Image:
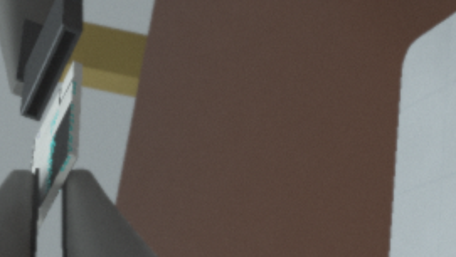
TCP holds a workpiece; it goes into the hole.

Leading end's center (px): (57, 103)
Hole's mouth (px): (50, 75)
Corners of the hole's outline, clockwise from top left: (65, 30), (76, 34), (36, 117), (26, 113)
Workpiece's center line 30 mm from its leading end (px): (49, 193)
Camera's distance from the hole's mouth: 20.5 cm
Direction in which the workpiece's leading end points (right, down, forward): [0.06, -0.61, 0.79]
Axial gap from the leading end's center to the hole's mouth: 12 mm
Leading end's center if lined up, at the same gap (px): (48, 102)
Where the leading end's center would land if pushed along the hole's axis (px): (58, 76)
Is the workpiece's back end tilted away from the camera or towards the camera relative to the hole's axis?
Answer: Away
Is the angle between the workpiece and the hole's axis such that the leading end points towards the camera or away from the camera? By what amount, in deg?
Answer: Towards, 3°
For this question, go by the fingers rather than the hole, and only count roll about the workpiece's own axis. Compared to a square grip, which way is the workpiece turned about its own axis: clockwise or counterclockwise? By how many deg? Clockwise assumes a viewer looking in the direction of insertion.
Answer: Clockwise, 22°
